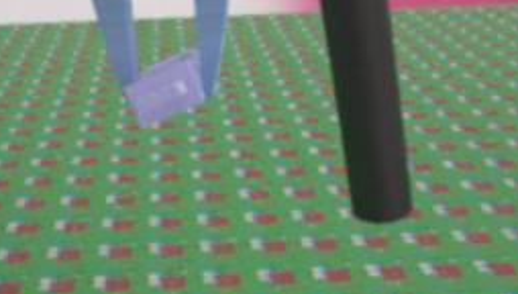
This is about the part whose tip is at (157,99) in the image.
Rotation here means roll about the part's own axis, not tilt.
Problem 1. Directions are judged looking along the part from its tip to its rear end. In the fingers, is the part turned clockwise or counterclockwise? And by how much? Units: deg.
20° counterclockwise

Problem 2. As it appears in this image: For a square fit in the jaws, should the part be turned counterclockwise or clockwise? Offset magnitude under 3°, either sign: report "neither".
clockwise

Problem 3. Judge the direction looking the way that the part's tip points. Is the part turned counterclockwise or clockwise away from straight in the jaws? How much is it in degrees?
20° clockwise

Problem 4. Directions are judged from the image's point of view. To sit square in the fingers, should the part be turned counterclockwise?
no
